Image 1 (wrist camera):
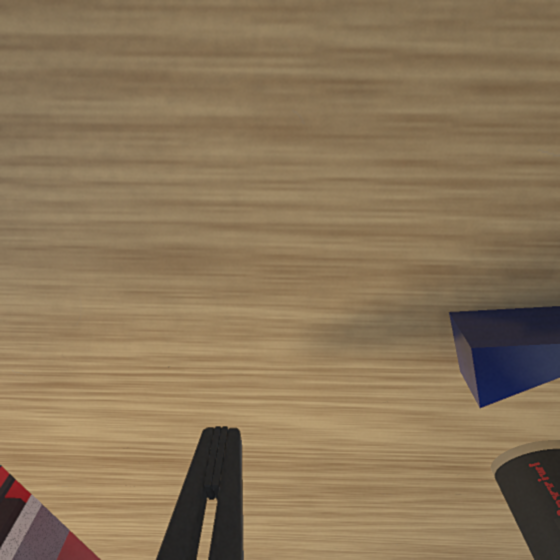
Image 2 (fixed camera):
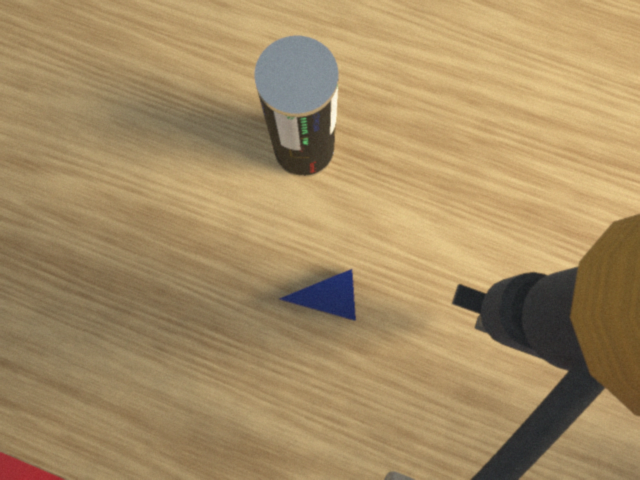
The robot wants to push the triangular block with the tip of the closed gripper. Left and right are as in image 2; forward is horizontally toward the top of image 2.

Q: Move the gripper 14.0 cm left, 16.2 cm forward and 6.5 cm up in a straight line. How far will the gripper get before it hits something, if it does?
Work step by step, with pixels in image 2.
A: Path of the gripper's tip: (484, 325) to (296, 86)
Height above the table: 3.7 cm to 10.2 cm
After 17.5 cm, a finger hits the can at (325, 101).
Answer: About 17.5 cm
